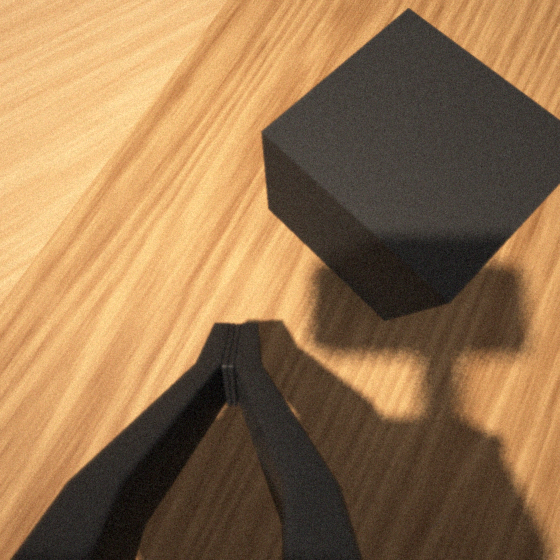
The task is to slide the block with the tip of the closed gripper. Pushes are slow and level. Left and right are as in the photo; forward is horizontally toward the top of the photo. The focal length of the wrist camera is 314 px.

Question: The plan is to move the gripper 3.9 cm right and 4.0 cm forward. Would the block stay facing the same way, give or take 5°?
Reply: Yes
